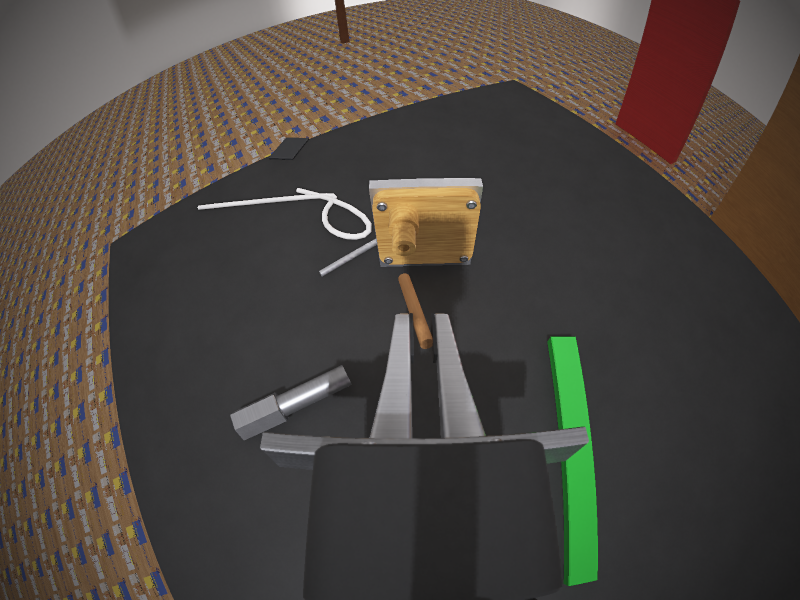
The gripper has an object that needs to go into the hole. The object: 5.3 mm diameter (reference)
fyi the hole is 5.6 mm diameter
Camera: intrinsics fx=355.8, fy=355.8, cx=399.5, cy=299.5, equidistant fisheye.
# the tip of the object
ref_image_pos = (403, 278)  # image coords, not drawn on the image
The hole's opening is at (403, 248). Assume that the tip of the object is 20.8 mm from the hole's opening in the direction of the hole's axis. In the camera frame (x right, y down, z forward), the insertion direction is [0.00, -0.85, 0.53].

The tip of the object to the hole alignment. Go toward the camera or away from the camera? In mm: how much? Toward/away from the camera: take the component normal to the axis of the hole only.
Away, 3.2 mm
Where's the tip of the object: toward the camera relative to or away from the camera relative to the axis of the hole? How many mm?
Toward, 3.2 mm
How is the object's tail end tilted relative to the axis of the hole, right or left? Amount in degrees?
Right, 12°
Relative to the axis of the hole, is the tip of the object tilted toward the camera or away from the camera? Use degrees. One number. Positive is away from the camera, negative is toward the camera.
18
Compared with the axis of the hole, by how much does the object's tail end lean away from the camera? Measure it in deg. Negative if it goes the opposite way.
-18
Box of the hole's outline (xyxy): [398, 244, 409, 252]
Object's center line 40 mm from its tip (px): (425, 340)
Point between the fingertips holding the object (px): (421, 317)
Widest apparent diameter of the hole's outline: 11 px
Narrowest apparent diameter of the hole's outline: 7 px
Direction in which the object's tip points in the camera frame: [-0.20, -0.63, 0.75]
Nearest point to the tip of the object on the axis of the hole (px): (404, 282)
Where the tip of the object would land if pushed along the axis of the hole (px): (403, 244)
